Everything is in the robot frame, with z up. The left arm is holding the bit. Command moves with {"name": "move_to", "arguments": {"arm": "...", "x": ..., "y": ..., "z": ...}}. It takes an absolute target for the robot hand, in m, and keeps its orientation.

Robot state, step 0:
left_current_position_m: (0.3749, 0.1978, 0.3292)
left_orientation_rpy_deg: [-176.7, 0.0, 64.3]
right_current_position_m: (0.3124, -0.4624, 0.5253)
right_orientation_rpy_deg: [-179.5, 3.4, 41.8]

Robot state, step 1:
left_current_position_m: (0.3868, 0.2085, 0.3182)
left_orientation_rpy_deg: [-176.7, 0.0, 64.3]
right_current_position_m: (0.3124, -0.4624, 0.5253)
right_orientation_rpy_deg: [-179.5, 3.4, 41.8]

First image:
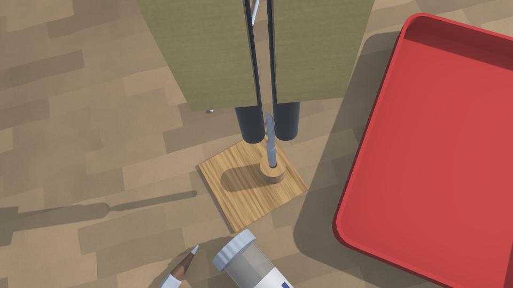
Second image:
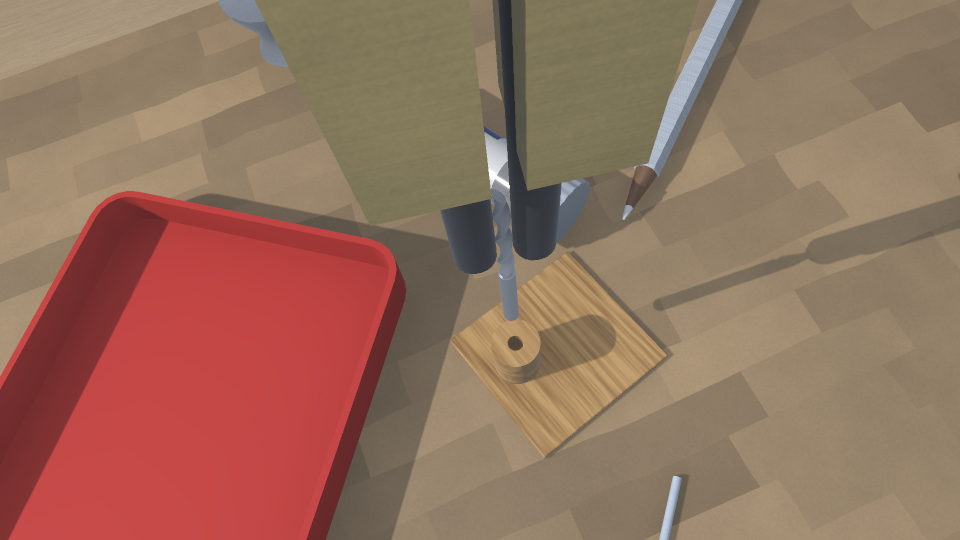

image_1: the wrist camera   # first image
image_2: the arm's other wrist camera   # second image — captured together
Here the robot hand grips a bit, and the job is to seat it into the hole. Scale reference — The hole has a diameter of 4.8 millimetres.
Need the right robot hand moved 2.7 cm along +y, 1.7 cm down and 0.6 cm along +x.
{"name": "move_to", "arguments": {"arm": "right", "x": 0.3184, "y": -0.4354, "z": 0.5083}}
